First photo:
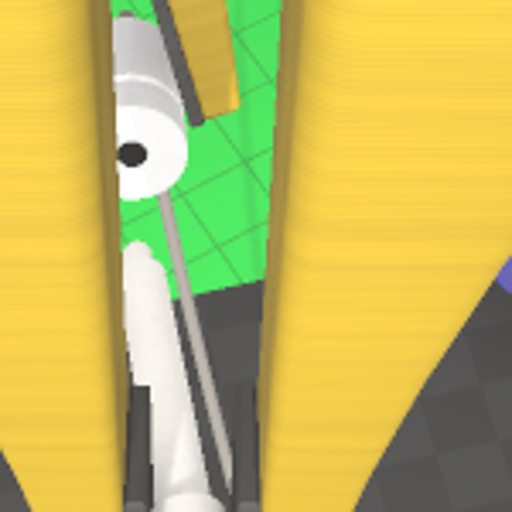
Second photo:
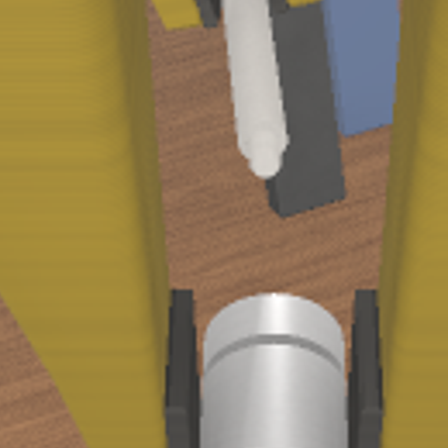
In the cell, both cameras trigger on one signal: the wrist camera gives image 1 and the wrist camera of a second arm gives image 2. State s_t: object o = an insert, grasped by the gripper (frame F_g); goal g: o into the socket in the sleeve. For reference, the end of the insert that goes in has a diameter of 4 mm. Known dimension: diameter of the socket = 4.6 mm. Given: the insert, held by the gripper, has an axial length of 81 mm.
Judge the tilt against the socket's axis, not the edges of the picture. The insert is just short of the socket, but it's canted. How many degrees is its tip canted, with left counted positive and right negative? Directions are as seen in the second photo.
-4.9°
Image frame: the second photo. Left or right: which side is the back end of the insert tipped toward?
Left
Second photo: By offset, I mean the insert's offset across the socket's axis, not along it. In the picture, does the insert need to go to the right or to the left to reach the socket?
It needs to go to the right.
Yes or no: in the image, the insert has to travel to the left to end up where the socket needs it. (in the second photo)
No
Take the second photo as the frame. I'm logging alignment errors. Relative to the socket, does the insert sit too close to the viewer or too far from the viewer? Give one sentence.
It sits too close to the viewer.
